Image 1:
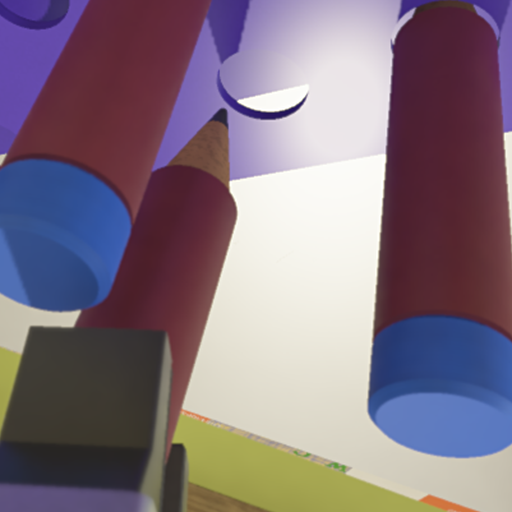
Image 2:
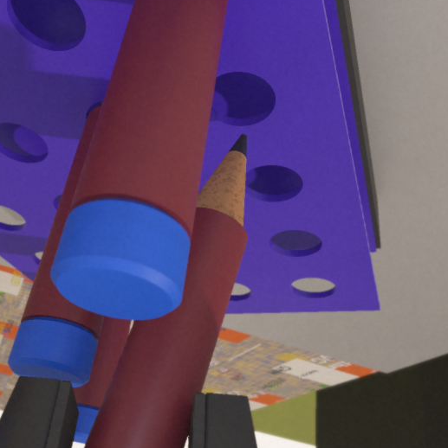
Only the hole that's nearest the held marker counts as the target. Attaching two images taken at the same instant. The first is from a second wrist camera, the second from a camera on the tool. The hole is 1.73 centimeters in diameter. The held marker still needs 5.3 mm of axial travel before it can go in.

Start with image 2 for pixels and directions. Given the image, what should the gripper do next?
Swing the held marker's rear end 10 degrees to the right, pivoting on its leading end. Shift the held marker 2.1 mm to the left and 6.5 mm toward the viewer. Then push it straight in.
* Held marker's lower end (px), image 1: x=223, y=111
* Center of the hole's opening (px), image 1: x=261, y=86
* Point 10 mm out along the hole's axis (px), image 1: x=253, y=122
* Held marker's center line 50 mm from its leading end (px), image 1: x=148, y=307
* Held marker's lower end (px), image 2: x=243, y=136
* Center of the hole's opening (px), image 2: x=238, y=100
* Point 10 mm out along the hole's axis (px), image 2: x=235, y=131
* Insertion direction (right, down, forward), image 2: [0.15, -0.84, 0.52]
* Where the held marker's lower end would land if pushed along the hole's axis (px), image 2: x=245, y=120
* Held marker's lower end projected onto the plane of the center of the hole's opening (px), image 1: x=228, y=92
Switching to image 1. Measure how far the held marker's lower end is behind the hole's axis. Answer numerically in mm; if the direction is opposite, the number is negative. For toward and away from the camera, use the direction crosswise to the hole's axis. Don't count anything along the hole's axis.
3.7
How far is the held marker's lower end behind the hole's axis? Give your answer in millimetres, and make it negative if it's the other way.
3.7
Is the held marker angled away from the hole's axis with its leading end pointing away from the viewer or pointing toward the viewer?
Away
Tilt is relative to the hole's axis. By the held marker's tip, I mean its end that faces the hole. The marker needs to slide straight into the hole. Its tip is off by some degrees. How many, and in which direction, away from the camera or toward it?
10 degrees, away from the camera.
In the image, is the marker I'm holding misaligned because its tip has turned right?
Yes
